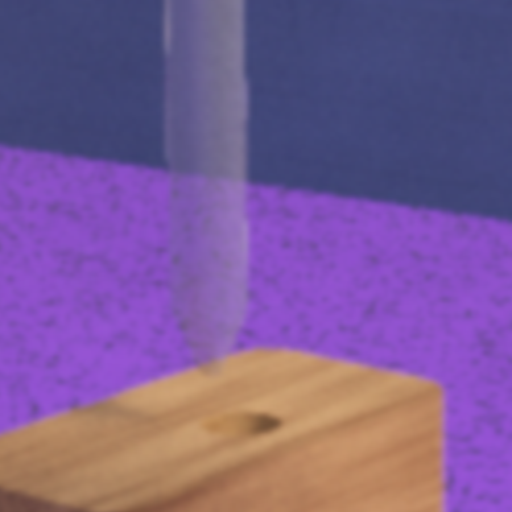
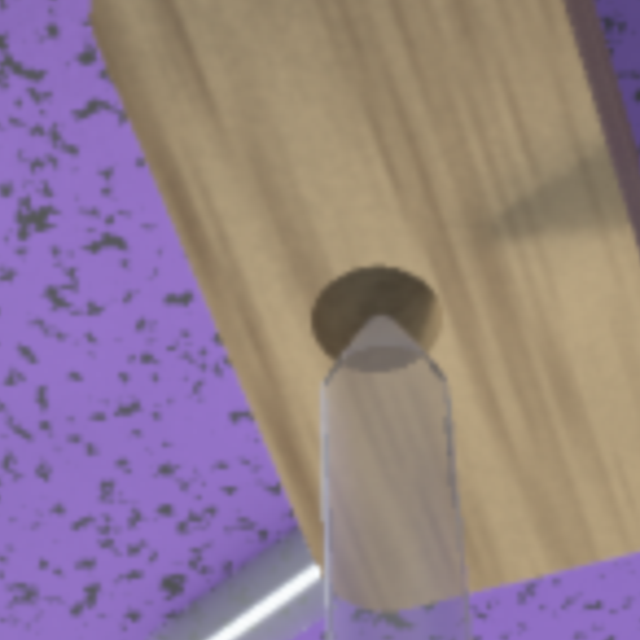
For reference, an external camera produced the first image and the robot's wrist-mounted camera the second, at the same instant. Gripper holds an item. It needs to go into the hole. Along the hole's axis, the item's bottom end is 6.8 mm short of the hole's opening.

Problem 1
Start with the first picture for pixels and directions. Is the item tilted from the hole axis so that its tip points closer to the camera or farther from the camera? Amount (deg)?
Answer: 0 deg

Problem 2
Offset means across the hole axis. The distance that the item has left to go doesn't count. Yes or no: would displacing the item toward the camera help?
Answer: No

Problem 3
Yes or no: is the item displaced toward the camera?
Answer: Yes

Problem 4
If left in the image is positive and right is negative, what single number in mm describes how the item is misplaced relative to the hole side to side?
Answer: +3.6 mm

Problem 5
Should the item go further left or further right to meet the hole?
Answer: right

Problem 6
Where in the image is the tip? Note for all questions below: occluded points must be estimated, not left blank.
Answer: x=210, y=374

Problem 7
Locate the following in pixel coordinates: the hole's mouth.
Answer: x=241, y=423

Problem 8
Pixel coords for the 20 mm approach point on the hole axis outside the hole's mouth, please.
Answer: x=239, y=261

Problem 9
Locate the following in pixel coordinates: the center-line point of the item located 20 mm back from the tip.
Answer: x=207, y=209

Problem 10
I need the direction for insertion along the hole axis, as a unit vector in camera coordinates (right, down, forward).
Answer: [0.02, 0.98, 0.21]

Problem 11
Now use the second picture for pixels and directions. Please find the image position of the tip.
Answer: x=381, y=328

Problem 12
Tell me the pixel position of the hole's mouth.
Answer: x=377, y=320

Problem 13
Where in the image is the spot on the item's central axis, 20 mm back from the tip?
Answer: x=391, y=507

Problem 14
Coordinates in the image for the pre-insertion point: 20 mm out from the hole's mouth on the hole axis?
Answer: x=386, y=490

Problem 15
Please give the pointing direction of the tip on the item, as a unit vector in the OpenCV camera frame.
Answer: [-0.03, -0.58, 0.81]

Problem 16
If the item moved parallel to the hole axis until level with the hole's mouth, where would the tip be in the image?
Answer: x=377, y=274

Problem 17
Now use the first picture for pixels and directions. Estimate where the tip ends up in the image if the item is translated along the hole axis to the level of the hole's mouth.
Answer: x=211, y=429
